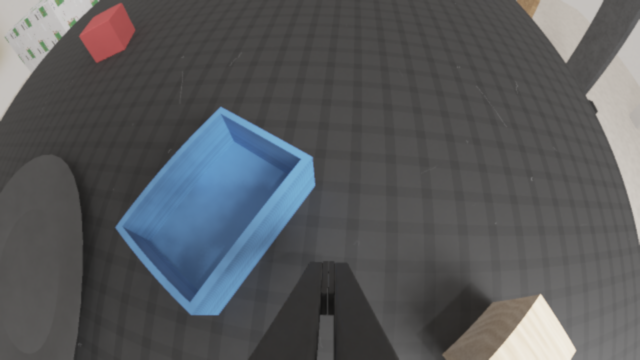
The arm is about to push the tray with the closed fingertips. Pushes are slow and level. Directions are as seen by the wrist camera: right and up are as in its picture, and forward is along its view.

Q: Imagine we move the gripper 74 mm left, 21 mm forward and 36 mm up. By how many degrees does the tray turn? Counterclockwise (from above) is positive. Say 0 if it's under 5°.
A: 0

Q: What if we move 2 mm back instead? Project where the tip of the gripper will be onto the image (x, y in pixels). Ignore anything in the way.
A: [328, 272]

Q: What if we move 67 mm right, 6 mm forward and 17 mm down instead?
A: [454, 289]

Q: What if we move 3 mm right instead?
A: [335, 271]
